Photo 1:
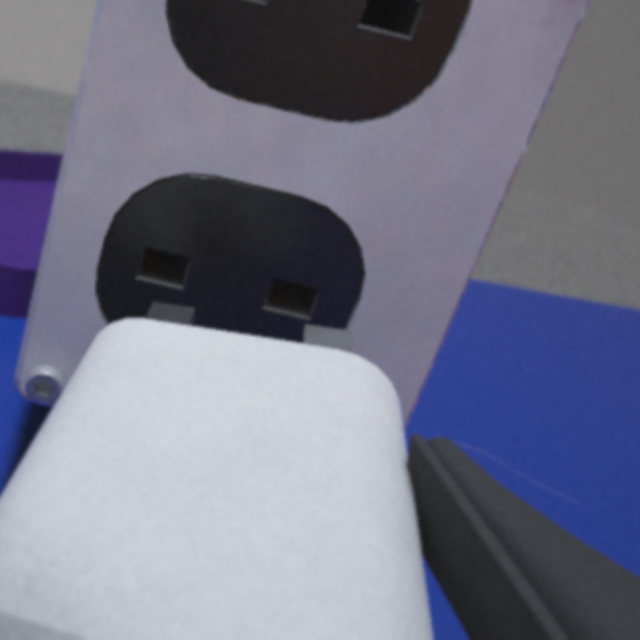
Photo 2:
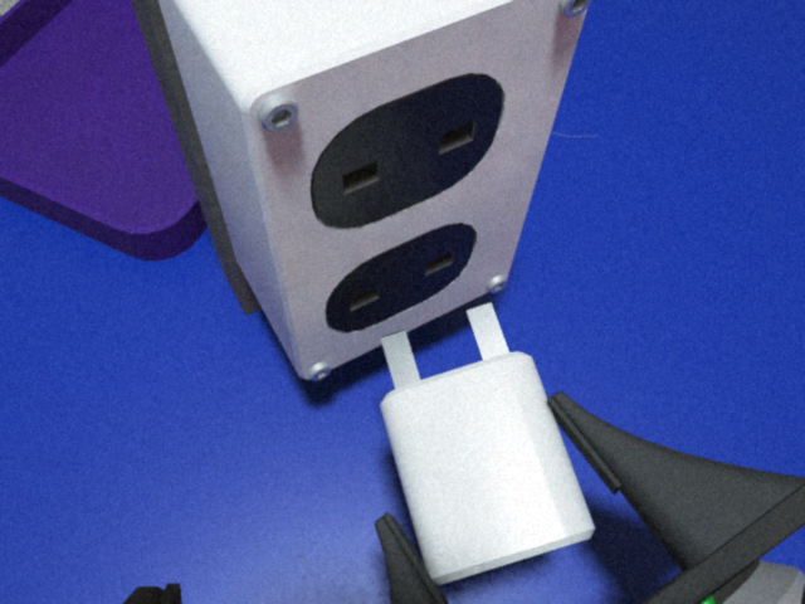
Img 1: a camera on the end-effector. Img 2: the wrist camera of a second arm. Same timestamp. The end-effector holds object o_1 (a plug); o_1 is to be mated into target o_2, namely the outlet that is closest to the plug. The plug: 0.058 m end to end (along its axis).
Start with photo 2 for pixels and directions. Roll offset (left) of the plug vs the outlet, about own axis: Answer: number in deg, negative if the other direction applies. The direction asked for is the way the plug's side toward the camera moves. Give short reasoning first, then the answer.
Across its tip, its midline runs from (381, 338) to (490, 303)
Matched to the outlet, that would run from (380, 334) to (489, 308)
So it's rolled about 13° left
Final answer: 13

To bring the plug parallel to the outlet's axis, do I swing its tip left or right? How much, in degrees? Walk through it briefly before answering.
Tip at (436, 321)
50 mm back along its center line: (501, 523)
If it were straight, that would be at (553, 498)
The difference has a component of 57.3 px left
At about 4.53 px/mm, that's 57.3 / 4.53 = 12.6 mm
Its back end leans asin(12.6 / 50) = 15° that way, so its tip points right
Final answer: left, 15 degrees

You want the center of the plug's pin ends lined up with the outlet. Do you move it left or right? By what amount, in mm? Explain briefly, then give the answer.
Tip at (436, 321), outlet at (402, 280)
Gap along the axis ≈ 14.0 mm
Pushed straight in, it lands at (407, 278)
Its miss has a component of 5.3 px right
Scale that way ≈ 3.93 px/mm
Offset = 5.3 / 3.93 = 1.3 mm
Final answer: left, 1.3 mm

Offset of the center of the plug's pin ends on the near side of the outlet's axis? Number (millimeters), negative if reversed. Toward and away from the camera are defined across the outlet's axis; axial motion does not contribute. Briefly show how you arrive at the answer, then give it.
Photo 2: tip at (436, 321), outlet at (402, 280)
Photo 1: tip at (248, 326), outlet at (227, 283)
Let g be the gap along the axis, d the offset away from photo 2's camera, and s the offset to the right in photo 2
s ≈ 1.3 mm
In photo 2 it looks 12.8 mm out along the axis: 0.9 g + 0.44 d = 12.8
In photo 1 it looks 6.7 mm out along the axis: 0.43 g + 0.88 d + 0.18 s = 6.7
Solving: g = 14.0 mm, d = 0.5 mm
Final answer: -0.5

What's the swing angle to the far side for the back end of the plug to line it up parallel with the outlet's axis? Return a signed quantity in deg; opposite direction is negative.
-2

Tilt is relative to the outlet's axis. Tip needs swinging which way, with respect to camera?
Away from the camera.
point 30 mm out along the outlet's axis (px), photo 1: (256, 387)
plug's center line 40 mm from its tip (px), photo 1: (198, 552)
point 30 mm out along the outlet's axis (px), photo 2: (465, 375)
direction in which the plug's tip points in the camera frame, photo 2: [-0.28, -0.89, 0.36]
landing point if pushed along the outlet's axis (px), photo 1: (236, 285)
